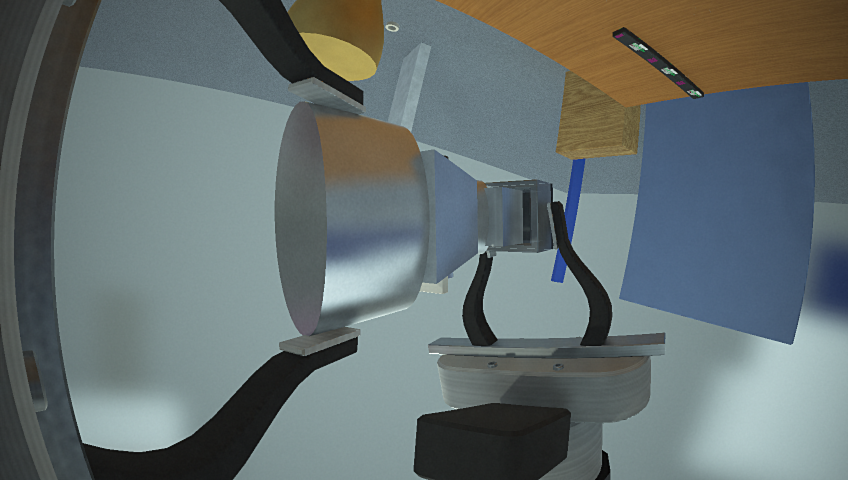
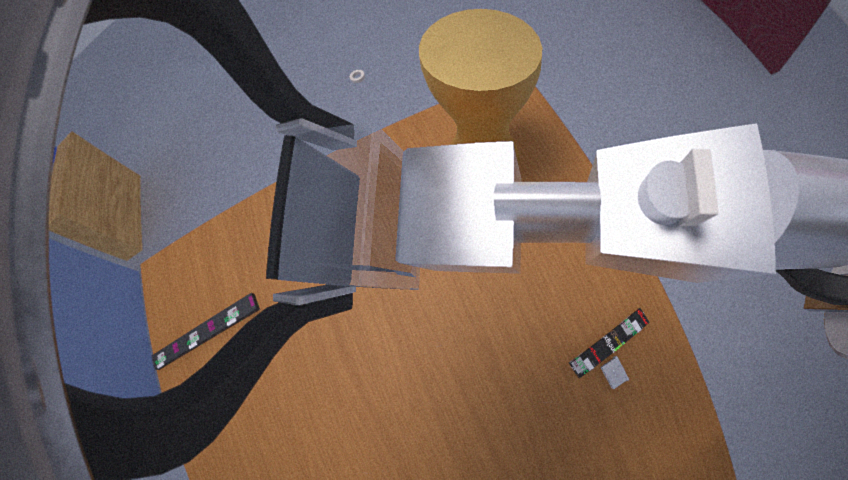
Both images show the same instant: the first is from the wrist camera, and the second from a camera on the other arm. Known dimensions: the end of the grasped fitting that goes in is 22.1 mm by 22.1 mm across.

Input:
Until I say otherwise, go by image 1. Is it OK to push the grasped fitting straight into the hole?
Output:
Yes. It's lined up and straight, so guide it straight in.

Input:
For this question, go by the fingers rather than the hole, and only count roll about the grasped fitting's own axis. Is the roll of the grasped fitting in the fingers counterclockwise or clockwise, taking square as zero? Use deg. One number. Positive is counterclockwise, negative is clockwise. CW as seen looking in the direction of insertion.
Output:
-0.5

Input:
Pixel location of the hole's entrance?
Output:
[504, 216]

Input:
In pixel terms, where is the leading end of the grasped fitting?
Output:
[500, 217]

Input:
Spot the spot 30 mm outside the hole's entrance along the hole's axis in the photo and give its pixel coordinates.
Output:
[471, 216]

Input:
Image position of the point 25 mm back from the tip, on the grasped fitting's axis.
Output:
[471, 217]

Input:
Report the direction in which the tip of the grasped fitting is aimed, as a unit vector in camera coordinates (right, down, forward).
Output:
[0.61, -0.05, 0.79]

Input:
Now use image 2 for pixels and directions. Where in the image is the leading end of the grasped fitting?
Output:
[417, 215]

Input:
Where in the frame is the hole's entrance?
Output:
[399, 217]

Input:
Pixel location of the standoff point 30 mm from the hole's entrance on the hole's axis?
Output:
[540, 216]

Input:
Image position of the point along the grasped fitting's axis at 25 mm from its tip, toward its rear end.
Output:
[536, 215]

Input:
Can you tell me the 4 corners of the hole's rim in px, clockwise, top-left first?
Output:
[382, 148], [420, 181], [414, 273], [372, 265]

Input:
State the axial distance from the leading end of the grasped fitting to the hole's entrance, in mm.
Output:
4.2

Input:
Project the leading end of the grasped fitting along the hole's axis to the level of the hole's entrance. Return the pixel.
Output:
[399, 216]

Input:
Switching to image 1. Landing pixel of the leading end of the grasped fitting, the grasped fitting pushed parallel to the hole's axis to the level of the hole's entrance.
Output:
[504, 217]

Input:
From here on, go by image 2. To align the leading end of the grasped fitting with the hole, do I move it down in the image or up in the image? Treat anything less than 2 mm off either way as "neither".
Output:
neither

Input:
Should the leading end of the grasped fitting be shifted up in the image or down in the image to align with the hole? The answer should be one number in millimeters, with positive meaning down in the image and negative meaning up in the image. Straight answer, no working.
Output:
+0.2
